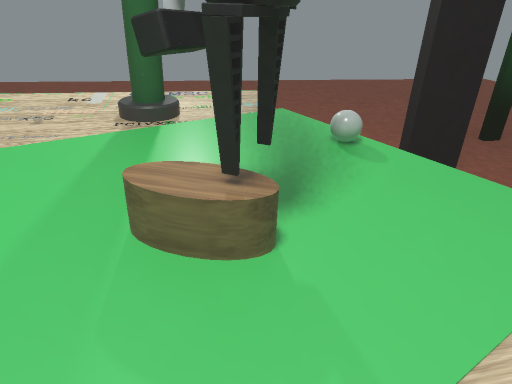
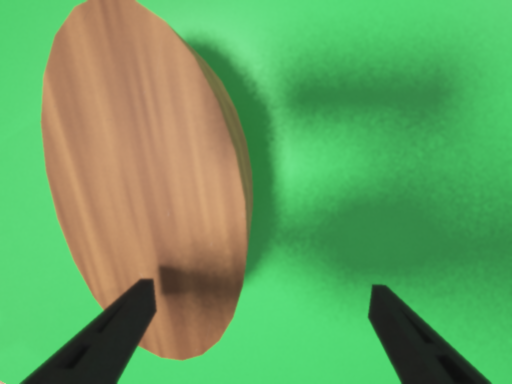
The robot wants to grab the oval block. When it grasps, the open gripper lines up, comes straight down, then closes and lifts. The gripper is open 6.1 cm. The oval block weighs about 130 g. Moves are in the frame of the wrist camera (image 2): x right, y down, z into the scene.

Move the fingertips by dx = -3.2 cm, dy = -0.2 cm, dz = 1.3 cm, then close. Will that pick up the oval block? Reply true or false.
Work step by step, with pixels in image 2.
Open fingertips: [75, 273] and [257, 278]
Their height above the table: 4.0 cm
Way in: clear.
The fingers overlap it by 0.4 cm from their tips.
Width at the pads: 5.1 cm
Once gripped, the pads press on it about 10° from head-on.
Weight: about 130 g
Center of mass: [173, 190], 2.5 cm horizontally from the middle of where it's gripped
The pads can hold that.
Answer: true

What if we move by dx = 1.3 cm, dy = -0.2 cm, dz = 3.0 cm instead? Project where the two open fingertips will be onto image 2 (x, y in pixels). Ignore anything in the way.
[217, 262] and [371, 266]

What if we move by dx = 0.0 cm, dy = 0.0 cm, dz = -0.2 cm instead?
[153, 297] and [372, 303]
